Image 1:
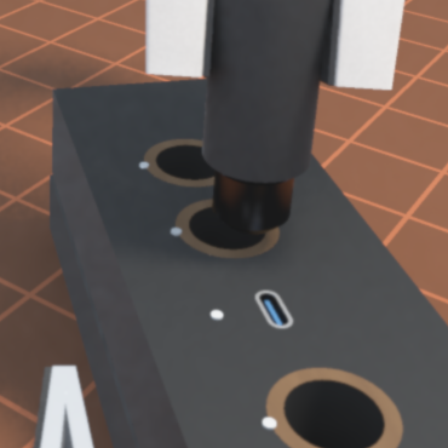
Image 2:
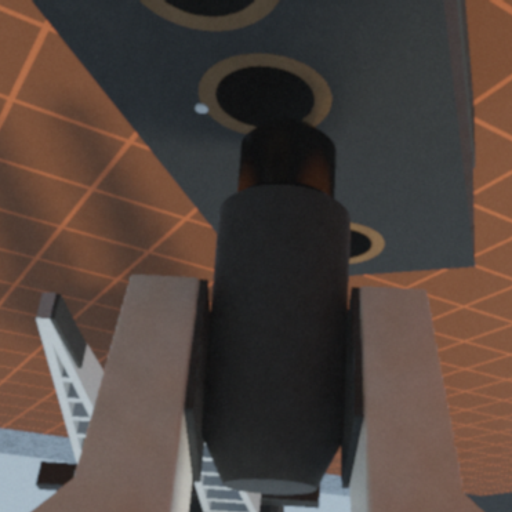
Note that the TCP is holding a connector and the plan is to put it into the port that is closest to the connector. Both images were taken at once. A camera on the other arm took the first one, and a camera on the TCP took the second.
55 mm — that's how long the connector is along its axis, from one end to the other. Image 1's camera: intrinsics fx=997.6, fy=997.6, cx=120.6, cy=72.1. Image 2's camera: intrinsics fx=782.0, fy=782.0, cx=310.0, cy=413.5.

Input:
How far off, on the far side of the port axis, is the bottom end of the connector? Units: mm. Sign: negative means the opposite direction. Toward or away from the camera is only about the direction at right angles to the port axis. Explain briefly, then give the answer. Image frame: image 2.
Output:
Image 2: leading end at (289, 138), port at (265, 98)
Image 1: leading end at (250, 218), port at (227, 227)
Let g be the gap along the axis, d the offset away from image 2's camera, and s the offset to the right in image 2
s ≈ 4.0 mm
In image 2 it looks 5.5 mm out along the axis: 0.82 g + 0.58 d - 0.01 s = 5.5
In image 1 it looks 2.1 mm out along the axis: 0.83 g - 0.55 d + 0.03 s = 2.1
Solving: g = 4.5 mm, d = 3.2 mm
Final answer: 3.2
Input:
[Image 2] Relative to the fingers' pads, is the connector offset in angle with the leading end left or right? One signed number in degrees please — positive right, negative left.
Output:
1
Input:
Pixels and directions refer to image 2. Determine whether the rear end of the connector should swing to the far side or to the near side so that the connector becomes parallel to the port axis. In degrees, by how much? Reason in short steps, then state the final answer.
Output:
If it were straight, the connector would be seen about 57° from end-on
It's seen about 56° from end-on
Its rear end leans 57 - 56 = 1° to the near side, so its leading end points to the far side
Final answer: 1 deg to the far side
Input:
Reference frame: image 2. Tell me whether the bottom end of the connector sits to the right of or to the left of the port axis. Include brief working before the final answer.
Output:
Leading end at (289, 138), port at (265, 98)
Gap along the axis ≈ 4.5 mm
Pushed straight in, it lands at (290, 113)
Its miss has a component of 25.7 px right
Scale that way ≈ 6.47 px/mm
Offset = 25.7 / 6.47 = 4.0 mm
Final answer: right
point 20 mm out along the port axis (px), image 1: (236, 138)
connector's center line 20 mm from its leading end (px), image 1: (258, 126)
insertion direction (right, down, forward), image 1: [-0.04, 0.90, 0.43]
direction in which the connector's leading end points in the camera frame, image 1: [-0.03, 0.91, 0.42]
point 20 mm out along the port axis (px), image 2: (259, 218)
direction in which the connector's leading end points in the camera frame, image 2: [0.04, -0.97, 0.25]
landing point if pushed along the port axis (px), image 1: (248, 238)
